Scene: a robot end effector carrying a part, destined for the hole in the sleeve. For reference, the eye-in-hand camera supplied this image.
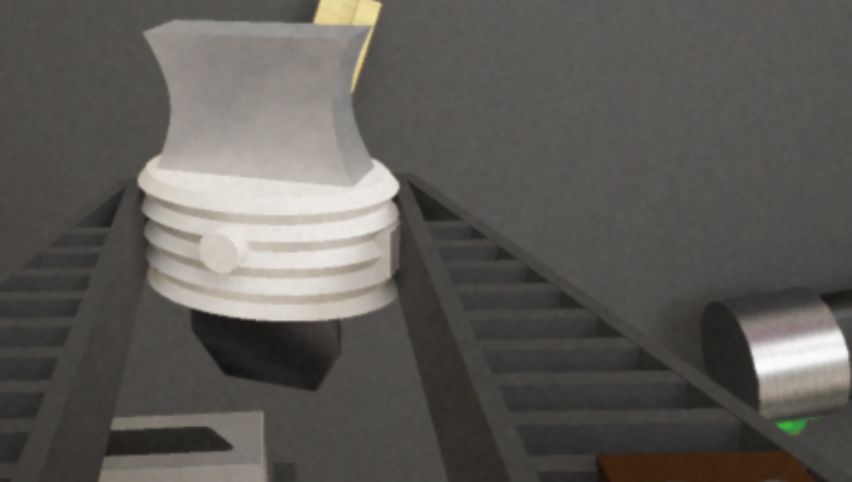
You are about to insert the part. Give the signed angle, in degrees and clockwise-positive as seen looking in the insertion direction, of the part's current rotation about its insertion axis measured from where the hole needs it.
+25°
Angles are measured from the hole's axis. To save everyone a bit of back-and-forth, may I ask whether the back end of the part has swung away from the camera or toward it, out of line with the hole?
Toward
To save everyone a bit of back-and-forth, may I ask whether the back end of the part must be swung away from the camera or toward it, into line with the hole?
Away
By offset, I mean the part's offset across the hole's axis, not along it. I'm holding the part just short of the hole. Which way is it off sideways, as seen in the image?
Right.
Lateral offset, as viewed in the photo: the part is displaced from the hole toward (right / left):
Right
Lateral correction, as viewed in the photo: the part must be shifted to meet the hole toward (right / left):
Left
